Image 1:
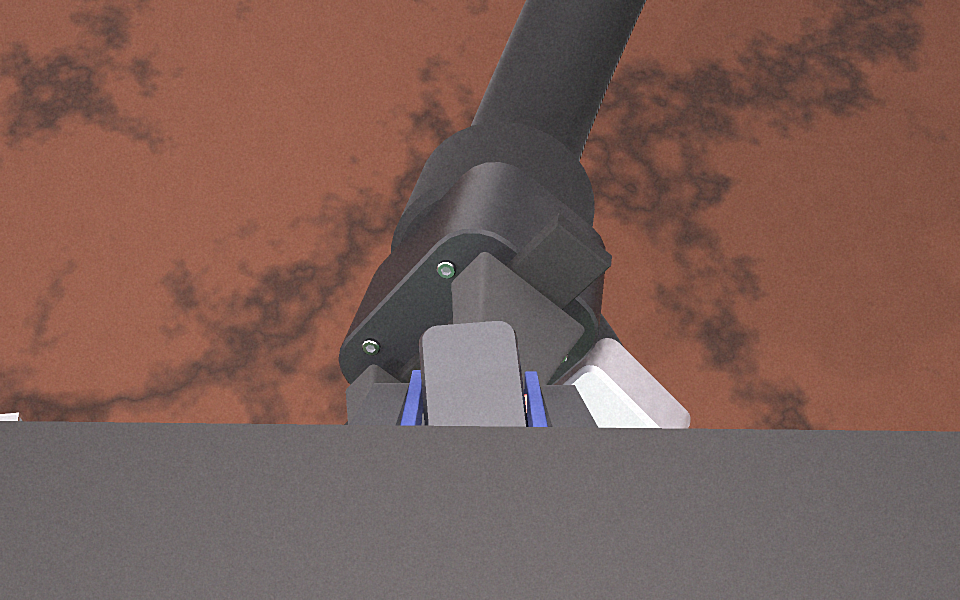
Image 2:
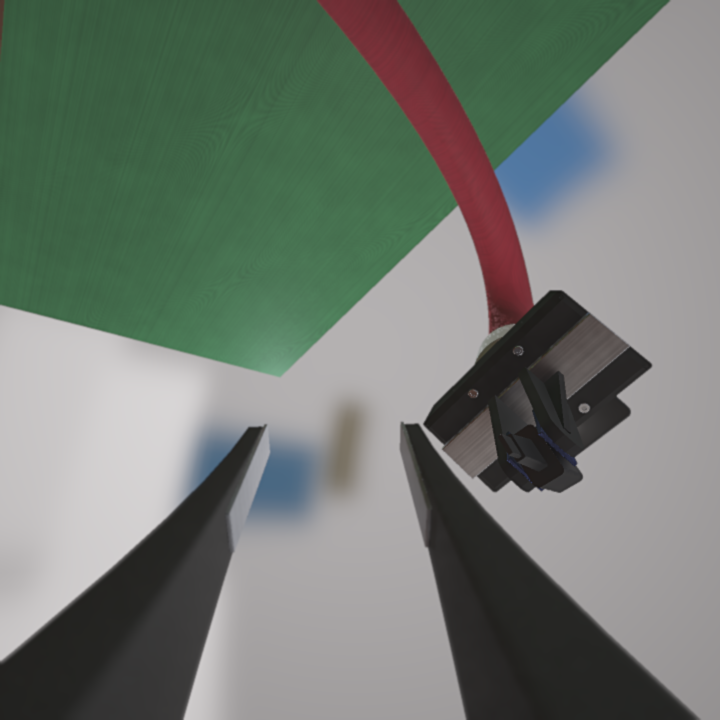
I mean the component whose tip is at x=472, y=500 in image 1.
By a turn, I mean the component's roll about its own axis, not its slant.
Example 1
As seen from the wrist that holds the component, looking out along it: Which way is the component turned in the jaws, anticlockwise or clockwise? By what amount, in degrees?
6° anticlockwise

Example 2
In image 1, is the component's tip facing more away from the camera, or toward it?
away
